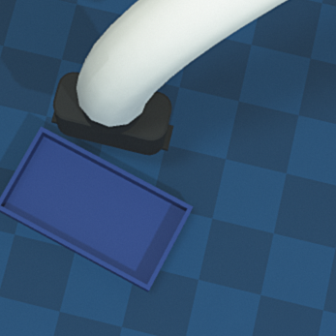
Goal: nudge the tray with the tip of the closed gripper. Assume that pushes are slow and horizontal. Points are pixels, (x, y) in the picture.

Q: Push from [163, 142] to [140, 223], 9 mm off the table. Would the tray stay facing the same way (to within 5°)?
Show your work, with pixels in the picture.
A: In the picture, it goes mostly down.
The center of mass is at [94, 209].
The push's line passes right of the center of mass.
Pushing down, right of the center of mass, turns it clockwise.
Answer: No
